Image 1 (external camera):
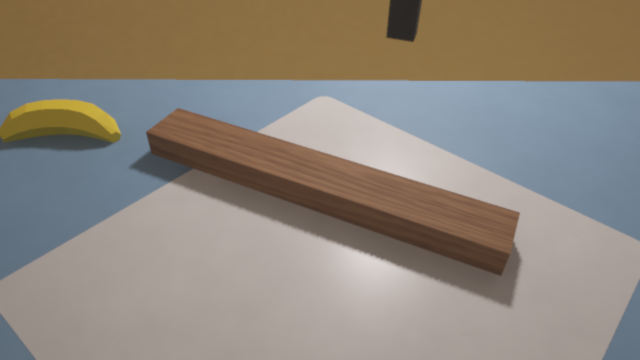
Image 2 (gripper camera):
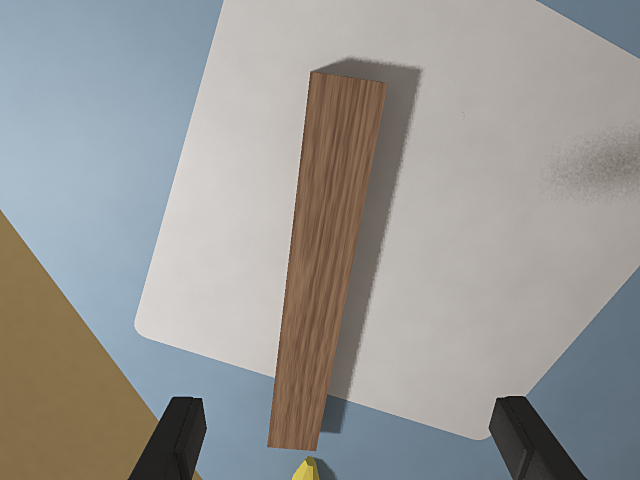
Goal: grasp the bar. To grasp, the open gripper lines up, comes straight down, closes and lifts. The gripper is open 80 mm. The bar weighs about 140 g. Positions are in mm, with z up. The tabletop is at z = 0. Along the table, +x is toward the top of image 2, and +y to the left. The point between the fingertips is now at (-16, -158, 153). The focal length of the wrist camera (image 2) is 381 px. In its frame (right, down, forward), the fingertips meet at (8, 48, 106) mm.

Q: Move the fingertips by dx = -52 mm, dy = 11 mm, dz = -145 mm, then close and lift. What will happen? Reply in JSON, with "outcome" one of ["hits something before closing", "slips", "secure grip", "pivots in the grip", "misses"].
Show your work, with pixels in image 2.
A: Open fingertips: (254, 292) and (372, 292)
Their height above the table: 8 mm
Way in: clear.
The fingers overlap it by 13 mm from their tips.
Width at the pads: 40 mm
Once gripped, the pads press on it about 5° from head-on.
Weight: about 140 g
Center of mass: (313, 296), 2 mm horizontally from the middle of where it's gripped
The pads can hold that.
Answer: {"outcome": "secure grip"}
